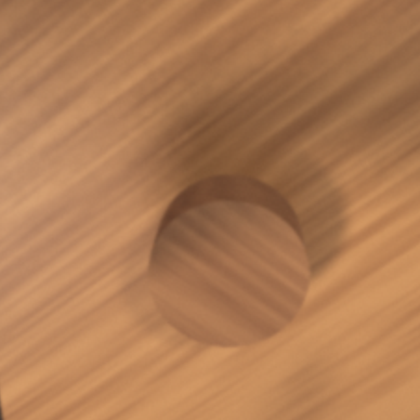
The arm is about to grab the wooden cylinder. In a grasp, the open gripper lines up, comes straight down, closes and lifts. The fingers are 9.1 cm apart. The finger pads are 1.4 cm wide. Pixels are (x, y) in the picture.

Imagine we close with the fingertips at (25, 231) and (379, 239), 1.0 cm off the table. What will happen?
It's held firmly, and lifts cleanly.
